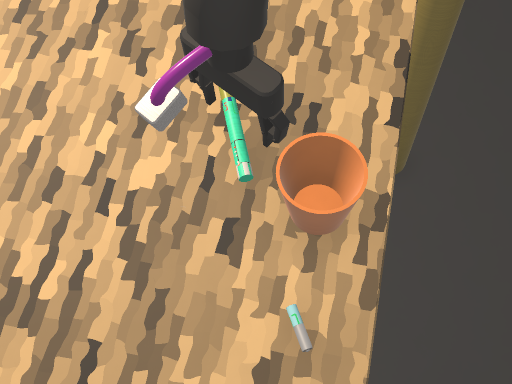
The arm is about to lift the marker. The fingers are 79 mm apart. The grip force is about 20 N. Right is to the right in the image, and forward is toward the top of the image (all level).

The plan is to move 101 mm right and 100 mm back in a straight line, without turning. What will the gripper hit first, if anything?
The marker
